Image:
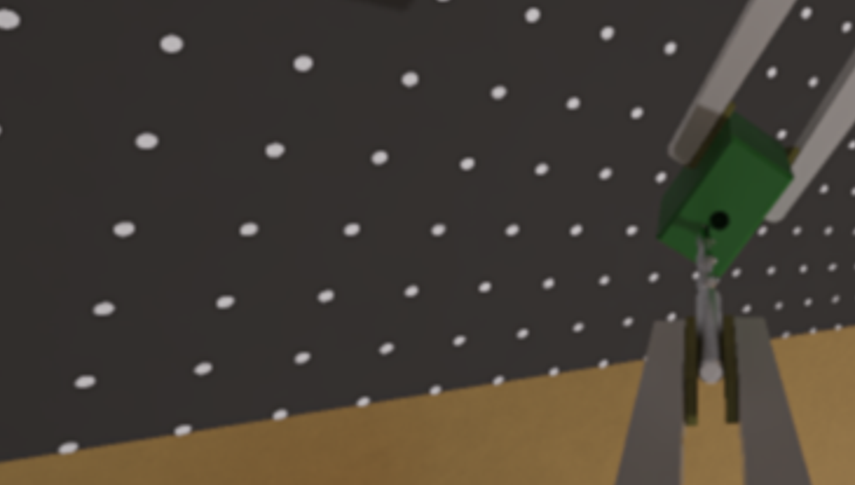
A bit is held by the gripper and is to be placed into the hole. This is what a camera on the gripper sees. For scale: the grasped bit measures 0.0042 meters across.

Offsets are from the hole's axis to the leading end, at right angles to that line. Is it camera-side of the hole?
No.
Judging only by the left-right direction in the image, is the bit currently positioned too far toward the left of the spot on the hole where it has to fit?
Yes
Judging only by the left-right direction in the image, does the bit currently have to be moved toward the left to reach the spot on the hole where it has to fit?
No
